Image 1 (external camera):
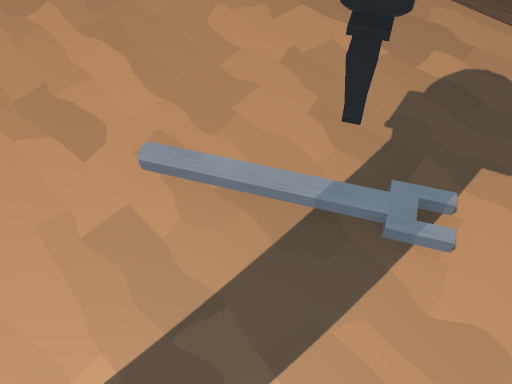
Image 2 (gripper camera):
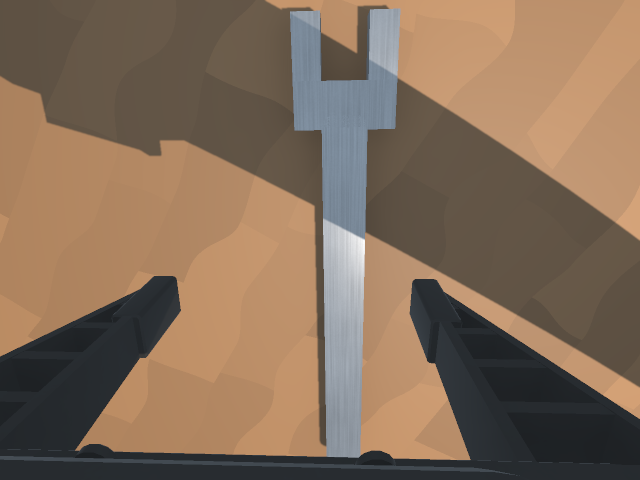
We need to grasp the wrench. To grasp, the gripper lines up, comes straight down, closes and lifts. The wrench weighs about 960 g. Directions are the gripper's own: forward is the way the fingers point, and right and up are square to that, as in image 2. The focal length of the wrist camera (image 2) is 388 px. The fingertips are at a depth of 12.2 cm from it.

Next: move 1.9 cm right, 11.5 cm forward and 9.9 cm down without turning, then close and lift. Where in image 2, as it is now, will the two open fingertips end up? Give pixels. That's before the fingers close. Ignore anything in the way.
(287, 348) and (395, 350)

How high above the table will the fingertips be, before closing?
0.8 cm

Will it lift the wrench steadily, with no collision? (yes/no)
no

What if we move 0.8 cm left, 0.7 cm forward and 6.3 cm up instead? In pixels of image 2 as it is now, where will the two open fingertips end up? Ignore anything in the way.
(135, 81) and (394, 80)

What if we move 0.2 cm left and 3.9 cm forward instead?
(209, 251) and (386, 252)

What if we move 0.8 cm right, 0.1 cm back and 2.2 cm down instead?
(210, 354) and (431, 358)

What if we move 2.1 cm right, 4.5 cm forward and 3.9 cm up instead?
(263, 152) and (451, 153)

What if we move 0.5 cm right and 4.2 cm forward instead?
(229, 248) and (404, 250)

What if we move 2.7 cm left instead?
(94, 293) and (322, 296)

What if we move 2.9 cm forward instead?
(207, 259) and (395, 261)
